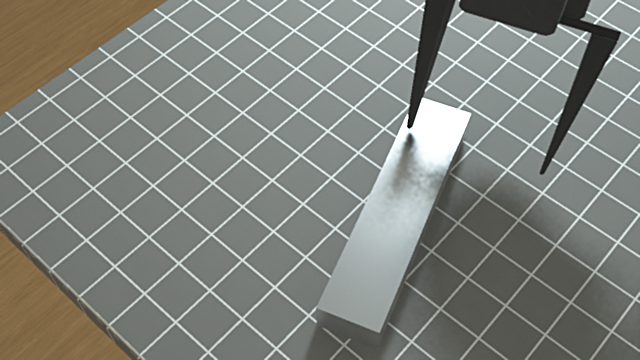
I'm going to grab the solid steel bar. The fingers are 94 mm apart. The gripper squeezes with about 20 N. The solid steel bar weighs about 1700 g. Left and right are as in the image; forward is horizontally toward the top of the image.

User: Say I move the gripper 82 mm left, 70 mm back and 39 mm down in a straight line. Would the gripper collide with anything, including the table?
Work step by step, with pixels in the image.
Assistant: Path of the gripper's tip: (474, 149) to (358, 264)
Height above the table: 33 mm to -6 mm
After 10 mm, a finger hits the solid steel bar at (402, 137).
Answer: Yes.
